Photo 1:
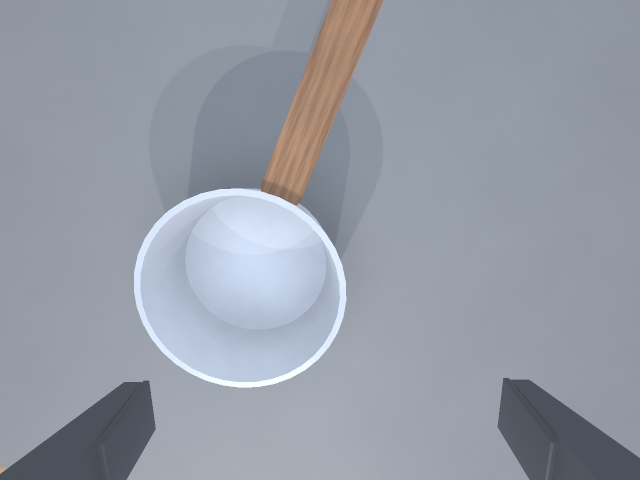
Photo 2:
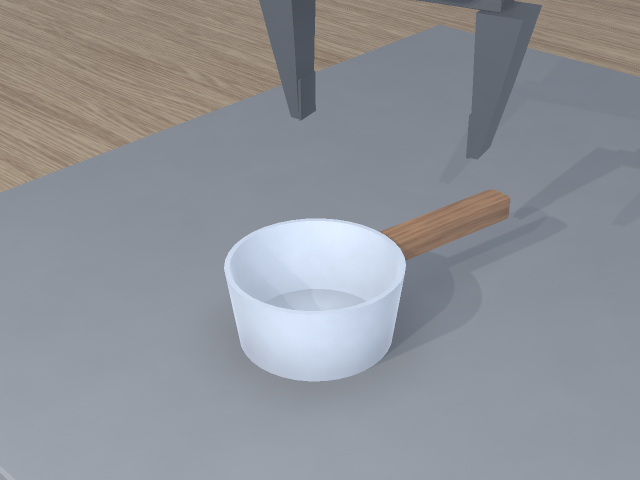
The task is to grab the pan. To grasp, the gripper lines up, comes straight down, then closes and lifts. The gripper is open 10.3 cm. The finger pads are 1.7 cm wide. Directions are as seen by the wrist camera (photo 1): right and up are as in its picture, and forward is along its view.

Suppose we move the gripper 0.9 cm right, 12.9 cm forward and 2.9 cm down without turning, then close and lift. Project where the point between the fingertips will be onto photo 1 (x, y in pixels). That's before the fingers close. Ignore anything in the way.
(337, 364)

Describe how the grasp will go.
A finger hits the pan on the way in.

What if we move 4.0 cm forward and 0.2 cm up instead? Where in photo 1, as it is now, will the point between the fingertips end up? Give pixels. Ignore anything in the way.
(324, 357)

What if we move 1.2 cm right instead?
(365, 403)

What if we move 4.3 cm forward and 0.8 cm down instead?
(324, 378)

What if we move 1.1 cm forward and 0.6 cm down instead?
(324, 409)

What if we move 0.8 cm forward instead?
(325, 392)

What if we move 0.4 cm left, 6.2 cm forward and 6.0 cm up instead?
(314, 215)
